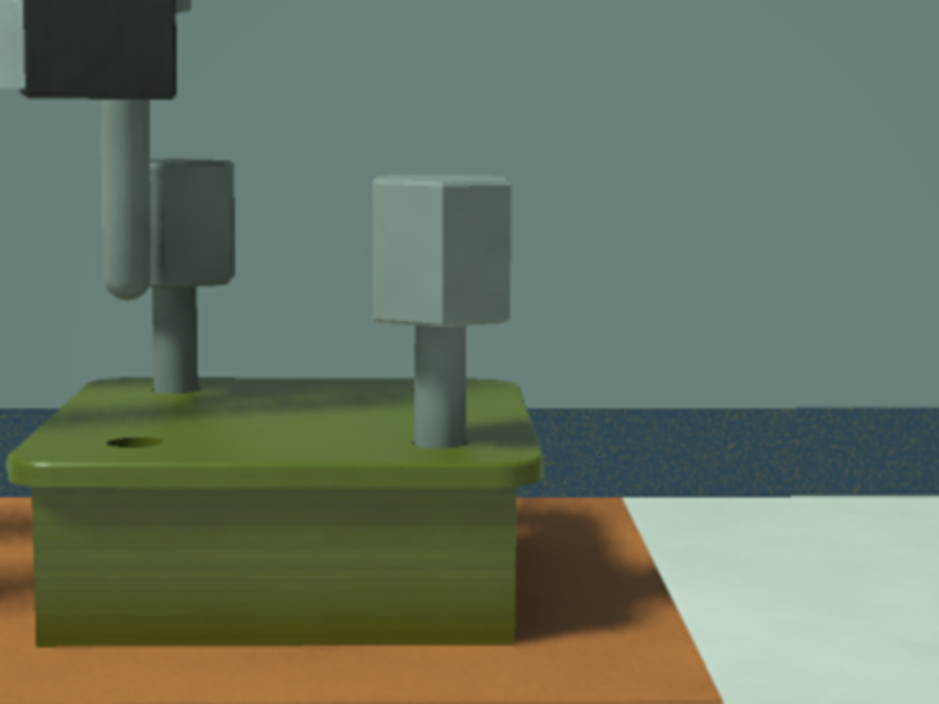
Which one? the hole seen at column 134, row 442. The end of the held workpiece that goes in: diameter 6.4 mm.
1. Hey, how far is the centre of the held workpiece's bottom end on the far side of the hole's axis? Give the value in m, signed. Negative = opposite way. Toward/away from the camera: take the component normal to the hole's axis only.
0.0269
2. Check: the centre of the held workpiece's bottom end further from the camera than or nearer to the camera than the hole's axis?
Further
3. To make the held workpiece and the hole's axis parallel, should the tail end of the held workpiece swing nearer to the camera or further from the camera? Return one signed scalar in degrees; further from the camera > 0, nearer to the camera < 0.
3
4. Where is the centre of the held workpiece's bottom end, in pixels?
x=127, y=299
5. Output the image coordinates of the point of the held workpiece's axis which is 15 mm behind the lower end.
x=126, y=189
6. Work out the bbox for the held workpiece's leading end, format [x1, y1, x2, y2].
[116, 297, 138, 301]
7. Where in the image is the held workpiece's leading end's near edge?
x=127, y=301
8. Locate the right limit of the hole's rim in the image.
x=163, y=441
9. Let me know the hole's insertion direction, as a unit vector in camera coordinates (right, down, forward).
[-0.01, 0.99, 0.16]
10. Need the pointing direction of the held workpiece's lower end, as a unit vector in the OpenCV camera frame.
[-0.03, 0.98, 0.21]
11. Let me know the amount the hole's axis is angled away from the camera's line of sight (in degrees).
79
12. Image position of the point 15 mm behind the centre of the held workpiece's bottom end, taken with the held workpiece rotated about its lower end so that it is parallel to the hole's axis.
x=125, y=189
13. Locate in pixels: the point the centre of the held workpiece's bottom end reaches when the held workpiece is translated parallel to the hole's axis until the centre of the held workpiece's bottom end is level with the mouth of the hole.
x=129, y=405
